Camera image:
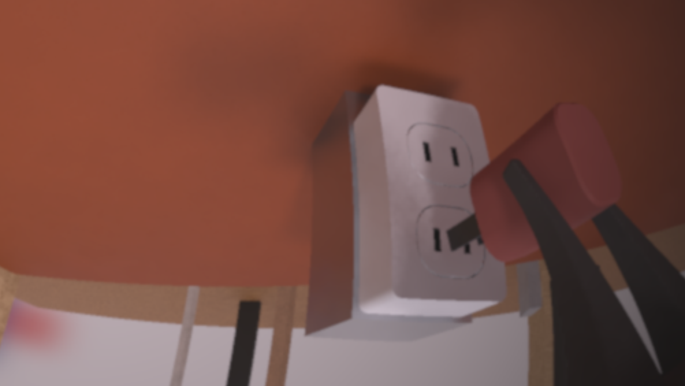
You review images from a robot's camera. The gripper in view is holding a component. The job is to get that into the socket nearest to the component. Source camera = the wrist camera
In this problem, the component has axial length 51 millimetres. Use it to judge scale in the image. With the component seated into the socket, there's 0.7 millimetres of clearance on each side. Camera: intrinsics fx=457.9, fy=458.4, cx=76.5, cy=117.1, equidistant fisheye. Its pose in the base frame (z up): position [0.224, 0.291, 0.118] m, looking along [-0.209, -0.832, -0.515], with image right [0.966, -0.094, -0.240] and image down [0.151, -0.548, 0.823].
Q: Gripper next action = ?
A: Tilt the component's back end 4° towards the camera, pivoting on its tip. Turn it 14° clockwise, as seen from its back end. Move the component 1 mm up in the image and 4 mm away from the camera. Then slide it straight in.
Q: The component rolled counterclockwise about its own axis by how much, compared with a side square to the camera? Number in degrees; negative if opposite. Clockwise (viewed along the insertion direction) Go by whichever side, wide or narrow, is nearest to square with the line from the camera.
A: -12
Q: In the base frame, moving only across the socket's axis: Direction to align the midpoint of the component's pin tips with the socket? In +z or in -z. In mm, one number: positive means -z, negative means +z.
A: 3
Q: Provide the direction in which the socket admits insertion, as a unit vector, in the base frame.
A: [0.00, -1.00, 0.00]
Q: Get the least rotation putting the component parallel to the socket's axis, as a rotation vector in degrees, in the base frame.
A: [1, 0, 4]
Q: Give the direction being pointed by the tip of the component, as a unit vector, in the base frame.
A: [-0.08, -1.00, 0.01]
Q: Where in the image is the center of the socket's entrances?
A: (452, 241)
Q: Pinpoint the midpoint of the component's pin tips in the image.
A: (463, 238)
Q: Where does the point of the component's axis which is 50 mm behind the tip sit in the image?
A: (590, 151)
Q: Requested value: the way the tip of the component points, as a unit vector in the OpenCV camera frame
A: [0.02, 0.55, 0.84]
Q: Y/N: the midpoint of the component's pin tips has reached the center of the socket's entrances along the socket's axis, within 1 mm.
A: no
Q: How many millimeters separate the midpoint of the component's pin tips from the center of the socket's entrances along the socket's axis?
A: 9 mm
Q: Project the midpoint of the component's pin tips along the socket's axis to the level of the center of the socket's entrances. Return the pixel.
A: (446, 249)
